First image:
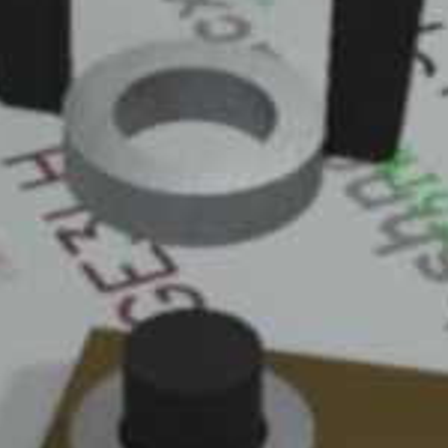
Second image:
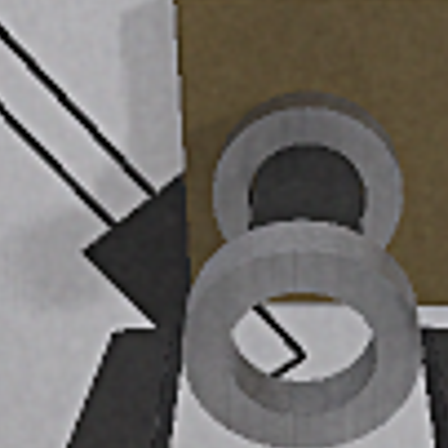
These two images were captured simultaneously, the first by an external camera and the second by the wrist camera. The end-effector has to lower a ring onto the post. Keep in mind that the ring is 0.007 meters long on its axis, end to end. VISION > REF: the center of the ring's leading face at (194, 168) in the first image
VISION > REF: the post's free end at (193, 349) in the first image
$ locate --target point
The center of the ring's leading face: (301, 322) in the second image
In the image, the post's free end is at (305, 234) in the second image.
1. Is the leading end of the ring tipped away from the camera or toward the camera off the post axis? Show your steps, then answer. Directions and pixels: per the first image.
If it were straight, the ring would be seen about 56° from end-on
It's seen about 53° from end-on
Its tail end leans 56 - 53 = 3° toward the camera, so its leading end points away from the camera
Answer: away
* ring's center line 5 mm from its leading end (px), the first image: (195, 131)
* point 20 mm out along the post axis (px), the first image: (193, 204)
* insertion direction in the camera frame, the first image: [-0.10, 0.81, 0.58]
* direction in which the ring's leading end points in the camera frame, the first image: [-0.12, 0.78, 0.62]
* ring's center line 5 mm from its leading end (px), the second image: (302, 345)
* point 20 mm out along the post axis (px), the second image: (302, 303)
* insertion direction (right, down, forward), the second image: [0.03, -0.54, 0.84]
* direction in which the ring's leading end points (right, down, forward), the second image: [0.00, -0.59, 0.81]
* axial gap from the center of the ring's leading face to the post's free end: 24.8 mm
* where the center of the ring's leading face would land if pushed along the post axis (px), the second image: (306, 234)
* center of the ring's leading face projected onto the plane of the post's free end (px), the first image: (194, 349)
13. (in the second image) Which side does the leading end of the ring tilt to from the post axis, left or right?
left
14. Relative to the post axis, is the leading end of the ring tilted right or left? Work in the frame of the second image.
left
